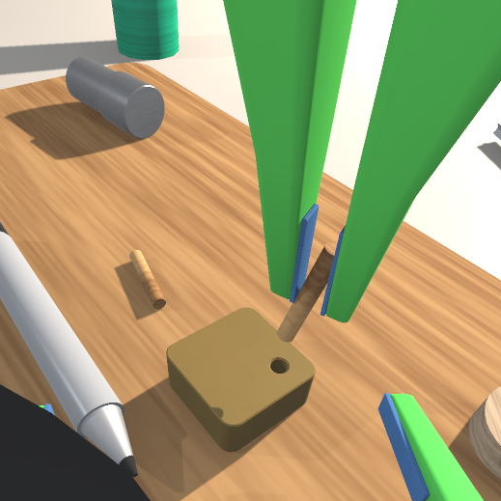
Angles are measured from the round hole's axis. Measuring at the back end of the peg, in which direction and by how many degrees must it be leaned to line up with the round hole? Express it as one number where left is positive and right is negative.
+14°

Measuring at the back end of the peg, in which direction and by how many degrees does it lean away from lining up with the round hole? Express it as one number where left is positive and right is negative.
-14°

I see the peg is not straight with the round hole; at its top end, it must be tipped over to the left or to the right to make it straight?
It must be tipped to the left.

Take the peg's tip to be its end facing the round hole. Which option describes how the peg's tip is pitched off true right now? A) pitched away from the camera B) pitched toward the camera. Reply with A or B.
B
